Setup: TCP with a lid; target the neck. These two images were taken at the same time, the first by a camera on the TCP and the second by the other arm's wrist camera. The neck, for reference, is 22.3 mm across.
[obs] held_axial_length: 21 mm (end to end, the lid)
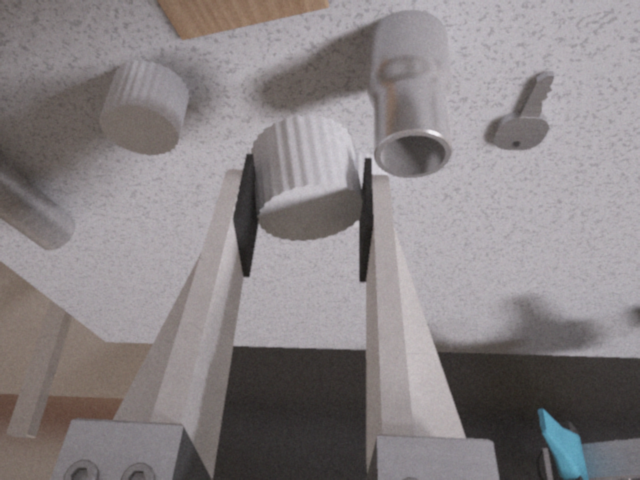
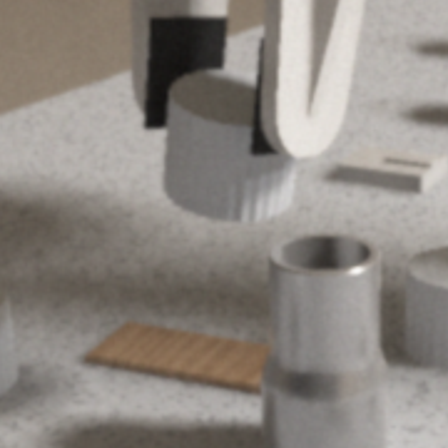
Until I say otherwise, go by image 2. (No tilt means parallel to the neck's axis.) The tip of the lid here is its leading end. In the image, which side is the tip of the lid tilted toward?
Left
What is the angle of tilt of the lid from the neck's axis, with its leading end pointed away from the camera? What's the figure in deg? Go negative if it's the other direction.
8
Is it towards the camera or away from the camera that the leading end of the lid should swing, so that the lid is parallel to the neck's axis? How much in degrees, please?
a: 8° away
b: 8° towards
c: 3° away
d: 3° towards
b
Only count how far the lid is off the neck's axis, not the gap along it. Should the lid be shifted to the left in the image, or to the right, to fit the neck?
It should be shifted to the right.
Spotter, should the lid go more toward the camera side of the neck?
Yes
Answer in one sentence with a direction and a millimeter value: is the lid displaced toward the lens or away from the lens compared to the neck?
It is displaced 25 mm away from the lens.
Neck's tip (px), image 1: (412, 156)
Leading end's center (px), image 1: (301, 149)
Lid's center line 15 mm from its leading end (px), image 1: (308, 195)
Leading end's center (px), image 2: (227, 190)
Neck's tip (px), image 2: (324, 252)
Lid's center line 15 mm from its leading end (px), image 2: (234, 124)
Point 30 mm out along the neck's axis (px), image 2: (324, 101)
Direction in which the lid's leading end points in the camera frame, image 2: [-0.10, 0.78, 0.62]
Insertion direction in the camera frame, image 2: [0.03, 0.86, 0.51]
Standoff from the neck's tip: 4 mm
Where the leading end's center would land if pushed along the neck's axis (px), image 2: (228, 210)
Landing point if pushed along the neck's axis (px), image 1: (302, 137)
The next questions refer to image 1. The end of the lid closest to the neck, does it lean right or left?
It leans left.
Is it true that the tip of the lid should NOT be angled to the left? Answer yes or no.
yes
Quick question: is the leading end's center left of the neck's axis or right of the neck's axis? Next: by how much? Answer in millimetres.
31 mm left
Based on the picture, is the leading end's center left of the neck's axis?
Yes
